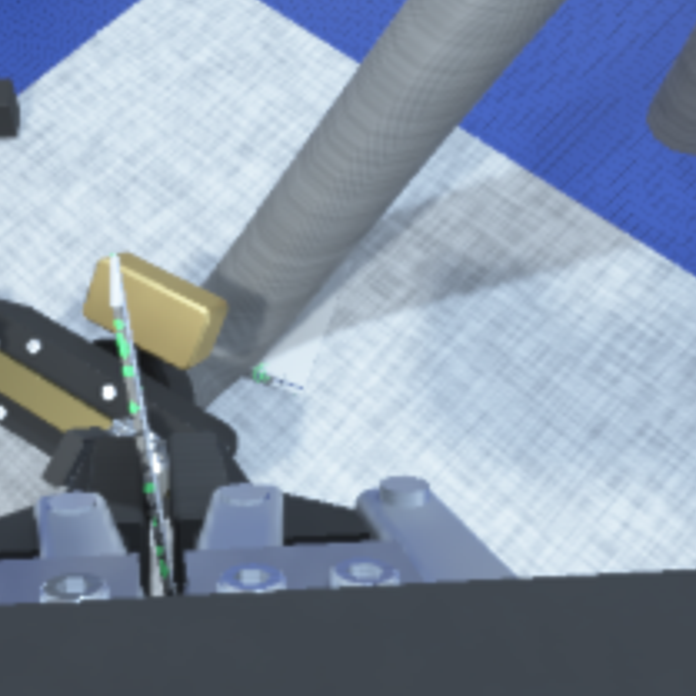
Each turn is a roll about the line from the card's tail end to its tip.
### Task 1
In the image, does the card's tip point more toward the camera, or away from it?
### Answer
away

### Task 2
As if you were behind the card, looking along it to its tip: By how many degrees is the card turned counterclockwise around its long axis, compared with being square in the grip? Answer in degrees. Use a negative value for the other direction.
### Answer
7

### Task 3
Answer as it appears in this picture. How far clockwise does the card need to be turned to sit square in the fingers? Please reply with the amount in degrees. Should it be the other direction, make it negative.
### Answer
7

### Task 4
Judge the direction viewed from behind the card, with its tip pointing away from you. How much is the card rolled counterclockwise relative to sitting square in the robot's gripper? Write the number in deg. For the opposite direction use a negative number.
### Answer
7
